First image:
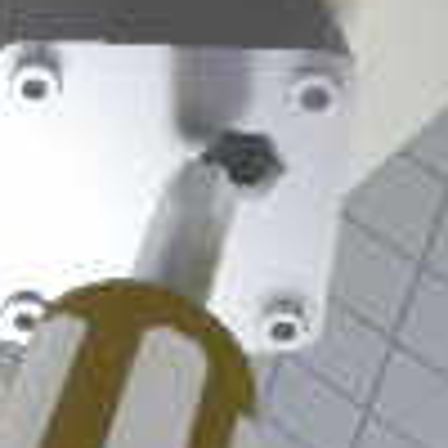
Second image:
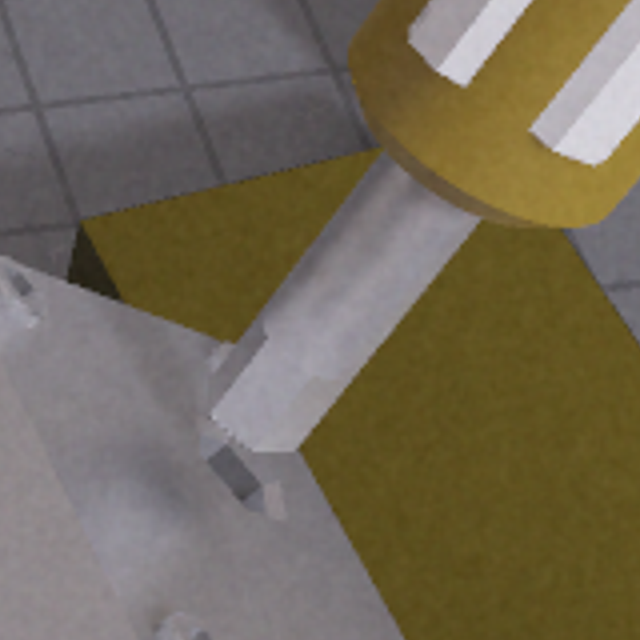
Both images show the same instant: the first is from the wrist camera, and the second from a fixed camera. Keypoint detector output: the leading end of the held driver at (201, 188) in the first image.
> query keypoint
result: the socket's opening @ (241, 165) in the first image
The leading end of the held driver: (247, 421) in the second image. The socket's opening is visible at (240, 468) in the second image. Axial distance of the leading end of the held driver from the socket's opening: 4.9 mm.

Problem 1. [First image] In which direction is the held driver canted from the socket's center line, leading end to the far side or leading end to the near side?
Far side
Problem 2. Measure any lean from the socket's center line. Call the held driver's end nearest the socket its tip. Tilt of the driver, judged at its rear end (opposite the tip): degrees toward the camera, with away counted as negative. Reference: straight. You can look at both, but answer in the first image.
8°
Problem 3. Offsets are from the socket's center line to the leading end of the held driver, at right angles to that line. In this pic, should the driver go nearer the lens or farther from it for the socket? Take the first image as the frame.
Farther
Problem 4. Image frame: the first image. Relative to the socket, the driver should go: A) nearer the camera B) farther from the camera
B
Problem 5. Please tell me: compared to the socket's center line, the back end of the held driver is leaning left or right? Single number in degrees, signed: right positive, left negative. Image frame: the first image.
-15
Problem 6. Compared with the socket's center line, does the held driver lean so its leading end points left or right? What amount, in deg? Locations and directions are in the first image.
Right, 15°
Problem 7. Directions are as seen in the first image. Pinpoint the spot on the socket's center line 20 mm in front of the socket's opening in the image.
(263, 276)
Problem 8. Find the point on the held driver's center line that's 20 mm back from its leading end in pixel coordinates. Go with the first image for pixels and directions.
(168, 288)
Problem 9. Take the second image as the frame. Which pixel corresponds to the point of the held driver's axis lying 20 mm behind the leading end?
(376, 255)
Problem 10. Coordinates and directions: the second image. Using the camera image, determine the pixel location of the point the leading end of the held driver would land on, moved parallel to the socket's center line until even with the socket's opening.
(204, 454)
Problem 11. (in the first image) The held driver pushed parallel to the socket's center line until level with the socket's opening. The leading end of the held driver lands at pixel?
(197, 163)
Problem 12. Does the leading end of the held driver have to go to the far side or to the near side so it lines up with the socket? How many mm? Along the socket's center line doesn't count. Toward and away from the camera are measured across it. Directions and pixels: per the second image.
Far side, 4.6 mm
